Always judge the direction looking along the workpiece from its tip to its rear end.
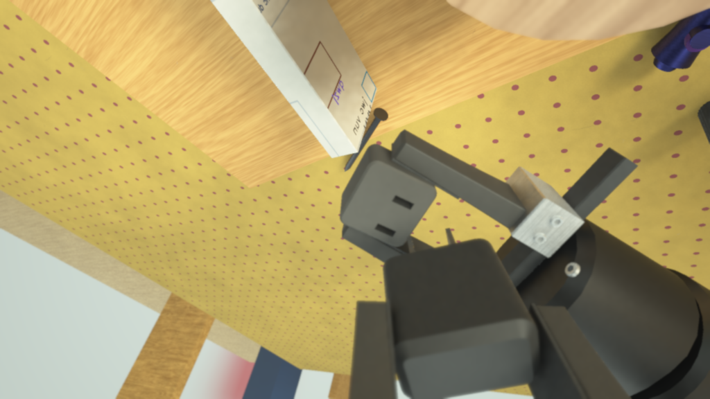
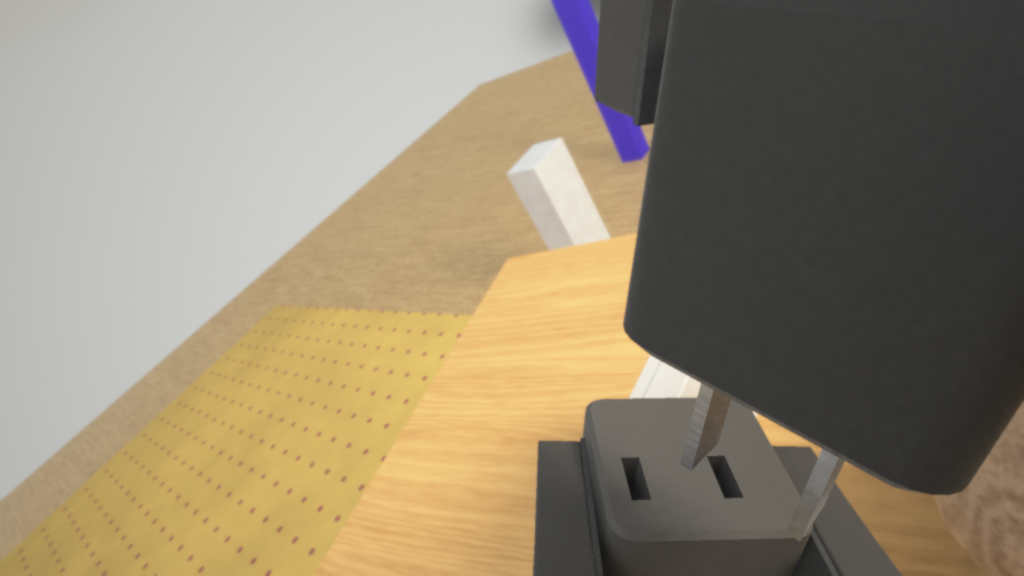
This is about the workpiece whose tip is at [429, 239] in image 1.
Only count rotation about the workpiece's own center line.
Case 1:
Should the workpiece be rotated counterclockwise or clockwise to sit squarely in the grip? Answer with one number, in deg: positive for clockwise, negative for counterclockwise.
-16.7
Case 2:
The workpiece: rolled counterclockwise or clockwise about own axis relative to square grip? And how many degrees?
16.7 degrees clockwise
